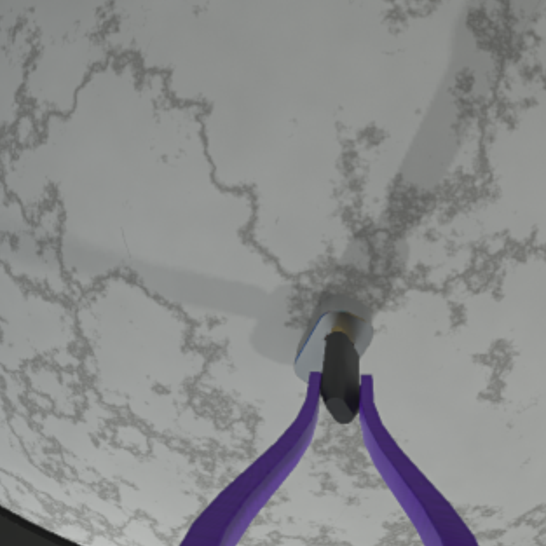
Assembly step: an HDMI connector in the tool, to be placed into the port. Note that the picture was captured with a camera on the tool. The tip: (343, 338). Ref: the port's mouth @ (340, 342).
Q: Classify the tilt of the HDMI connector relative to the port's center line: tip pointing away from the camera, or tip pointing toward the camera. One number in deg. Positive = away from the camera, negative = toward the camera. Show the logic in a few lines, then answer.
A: Tip at (343, 338)
50 mm back along its center line: (339, 410)
If it were straight, that would be at (339, 410)
The difference has a component of 0.0 px toward the camera
At about 2.17 px/mm, that's 0.0 / 2.17 = 0.0 mm
Its back end leans asin(0.0 / 50) = 0° that way
Final answer: 0
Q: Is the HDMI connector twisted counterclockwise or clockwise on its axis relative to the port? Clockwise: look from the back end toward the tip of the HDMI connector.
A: clockwise
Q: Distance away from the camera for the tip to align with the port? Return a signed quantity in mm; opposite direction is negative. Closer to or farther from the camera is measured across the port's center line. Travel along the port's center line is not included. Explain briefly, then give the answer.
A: Tip at (343, 338), port at (340, 342)
Gap along the axis ≈ 0.2 mm
Pushed straight in, it lands at (343, 338)
Its miss has a component of 4.1 px toward the camera
Scale that way ≈ 1.91 px/mm
Offset = 4.1 / 1.91 = 2.1 mm
Final answer: 2.1
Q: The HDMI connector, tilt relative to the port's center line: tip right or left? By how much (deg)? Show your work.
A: Tip at (343, 338)
50 mm back along its center line: (339, 410)
If it were straight, that would be at (339, 410)
The difference has a component of 0.0 px left
At about 2.88 px/mm, that's 0.0 / 2.88 = 0.0 mm
Its back end leans asin(0.0 / 50) = 0° that way
Final answer: 0°
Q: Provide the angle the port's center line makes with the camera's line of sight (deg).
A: 31°
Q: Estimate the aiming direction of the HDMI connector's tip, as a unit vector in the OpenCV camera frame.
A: [0.02, -0.39, 0.92]
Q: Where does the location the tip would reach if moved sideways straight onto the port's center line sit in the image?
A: (340, 342)
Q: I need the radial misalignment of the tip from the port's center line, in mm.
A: 2.4 mm
